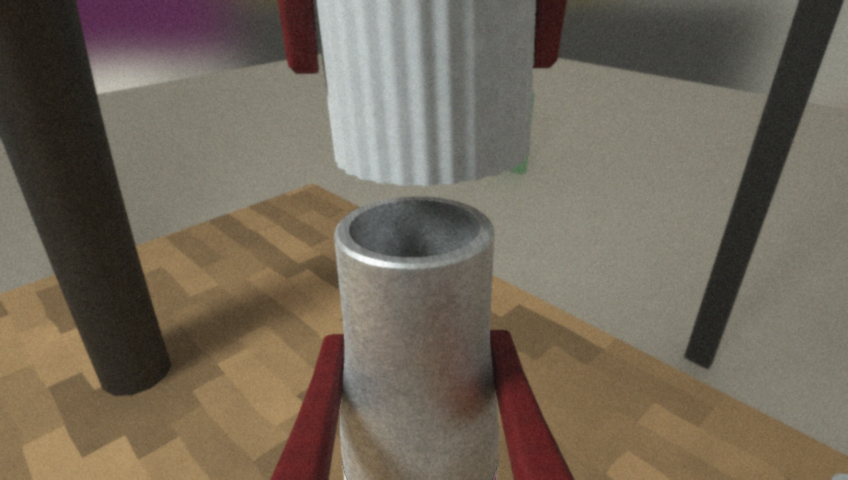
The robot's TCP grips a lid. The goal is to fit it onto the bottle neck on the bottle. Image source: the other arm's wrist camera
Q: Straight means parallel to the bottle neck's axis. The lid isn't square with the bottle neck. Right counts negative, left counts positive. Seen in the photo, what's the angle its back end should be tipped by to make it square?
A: -2.1°
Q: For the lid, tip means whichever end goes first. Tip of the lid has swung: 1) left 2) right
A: 2
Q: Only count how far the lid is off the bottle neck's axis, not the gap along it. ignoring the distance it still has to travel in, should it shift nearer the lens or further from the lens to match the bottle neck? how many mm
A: nearer the lens, 7.8 mm
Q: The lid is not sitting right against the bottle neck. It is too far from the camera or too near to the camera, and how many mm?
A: Too far from the camera, by 7.8 mm.
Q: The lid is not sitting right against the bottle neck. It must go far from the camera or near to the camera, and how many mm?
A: Near to the camera, by 7.8 mm.
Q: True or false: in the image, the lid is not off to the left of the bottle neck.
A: True
